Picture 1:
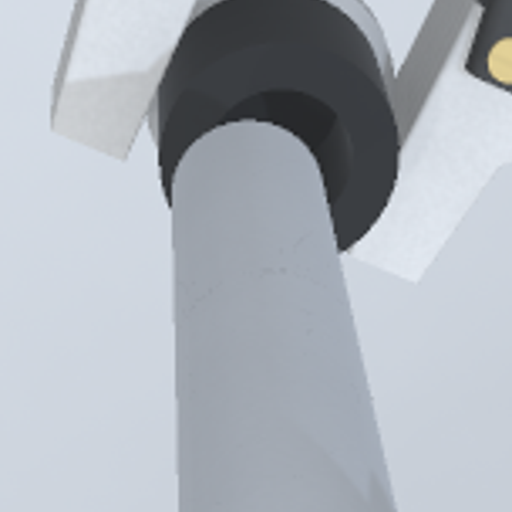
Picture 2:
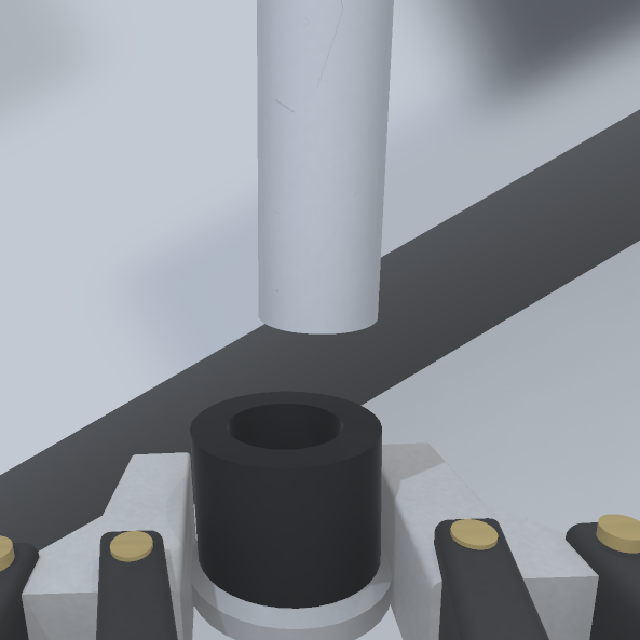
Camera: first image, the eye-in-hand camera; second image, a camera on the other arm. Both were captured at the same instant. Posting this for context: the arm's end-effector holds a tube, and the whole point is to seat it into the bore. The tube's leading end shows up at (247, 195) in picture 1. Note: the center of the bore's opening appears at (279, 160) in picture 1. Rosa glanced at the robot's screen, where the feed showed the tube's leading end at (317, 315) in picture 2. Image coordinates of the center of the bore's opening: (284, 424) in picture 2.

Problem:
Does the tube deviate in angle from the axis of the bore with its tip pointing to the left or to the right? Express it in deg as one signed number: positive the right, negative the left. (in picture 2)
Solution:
-2
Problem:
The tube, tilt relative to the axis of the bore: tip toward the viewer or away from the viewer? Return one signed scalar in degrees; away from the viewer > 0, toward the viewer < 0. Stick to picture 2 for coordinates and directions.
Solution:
3
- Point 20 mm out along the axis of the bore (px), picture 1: (291, 240)
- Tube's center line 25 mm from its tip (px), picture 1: (259, 293)
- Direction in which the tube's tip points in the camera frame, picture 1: [0.01, -0.45, 0.89]
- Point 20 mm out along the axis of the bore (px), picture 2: (279, 268)
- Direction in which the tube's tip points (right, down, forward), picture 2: [0.03, 0.95, 0.30]
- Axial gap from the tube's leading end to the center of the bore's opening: 14.0 mm
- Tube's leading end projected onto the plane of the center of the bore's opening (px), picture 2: (318, 424)
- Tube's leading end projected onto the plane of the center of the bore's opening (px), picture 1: (241, 141)
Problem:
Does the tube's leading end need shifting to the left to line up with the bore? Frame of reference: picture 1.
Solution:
No
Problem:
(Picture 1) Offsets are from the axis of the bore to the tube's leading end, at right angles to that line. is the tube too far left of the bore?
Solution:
yes
